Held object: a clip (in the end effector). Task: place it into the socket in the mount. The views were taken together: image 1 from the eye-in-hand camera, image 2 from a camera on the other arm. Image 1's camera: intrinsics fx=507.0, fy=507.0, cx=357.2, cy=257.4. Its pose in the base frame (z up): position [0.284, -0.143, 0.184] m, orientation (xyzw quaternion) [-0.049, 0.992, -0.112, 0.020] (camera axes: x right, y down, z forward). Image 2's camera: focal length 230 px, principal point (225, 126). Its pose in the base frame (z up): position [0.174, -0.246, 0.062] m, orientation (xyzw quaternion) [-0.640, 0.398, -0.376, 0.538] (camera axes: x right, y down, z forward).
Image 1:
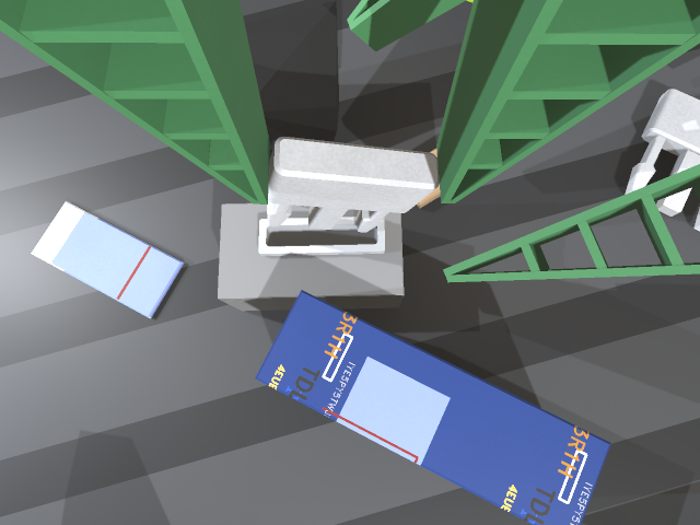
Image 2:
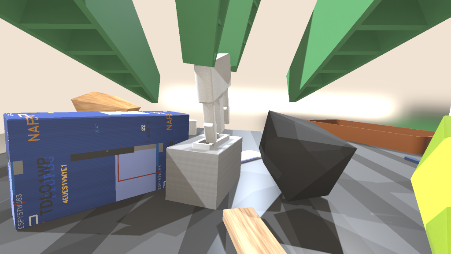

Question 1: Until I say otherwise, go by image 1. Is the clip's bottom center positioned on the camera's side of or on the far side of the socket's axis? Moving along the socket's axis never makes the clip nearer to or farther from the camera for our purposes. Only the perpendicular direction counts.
Far side
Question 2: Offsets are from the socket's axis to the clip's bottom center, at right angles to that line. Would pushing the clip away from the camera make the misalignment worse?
Yes
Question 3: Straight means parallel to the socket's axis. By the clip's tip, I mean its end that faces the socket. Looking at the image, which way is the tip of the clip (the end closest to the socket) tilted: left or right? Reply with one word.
left
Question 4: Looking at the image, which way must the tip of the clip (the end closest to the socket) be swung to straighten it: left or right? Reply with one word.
right
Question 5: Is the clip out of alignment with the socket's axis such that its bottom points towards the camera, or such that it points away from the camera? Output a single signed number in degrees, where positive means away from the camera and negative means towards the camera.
6.4
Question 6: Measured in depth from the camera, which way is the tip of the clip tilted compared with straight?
Away from the camera
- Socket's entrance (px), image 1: (321, 234)
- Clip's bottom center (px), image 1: (319, 219)
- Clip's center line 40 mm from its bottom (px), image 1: (355, 170)
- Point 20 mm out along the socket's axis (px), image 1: (314, 215)
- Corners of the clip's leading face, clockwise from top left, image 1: (268, 206), (367, 213), (367, 232), (268, 226)
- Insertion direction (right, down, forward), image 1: [0.03, 0.22, 0.97]
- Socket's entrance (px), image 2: (213, 138)
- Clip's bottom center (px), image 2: (218, 131)
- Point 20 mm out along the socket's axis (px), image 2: (214, 106)
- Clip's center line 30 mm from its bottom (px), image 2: (215, 84)
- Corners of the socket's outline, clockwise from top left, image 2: (197, 142), (216, 133), (226, 134), (208, 143)
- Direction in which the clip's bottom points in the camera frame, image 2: [0.05, 0.91, 0.42]
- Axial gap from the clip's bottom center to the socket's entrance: 5 mm
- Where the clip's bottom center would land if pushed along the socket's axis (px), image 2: (218, 138)
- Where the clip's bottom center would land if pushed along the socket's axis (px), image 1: (321, 224)
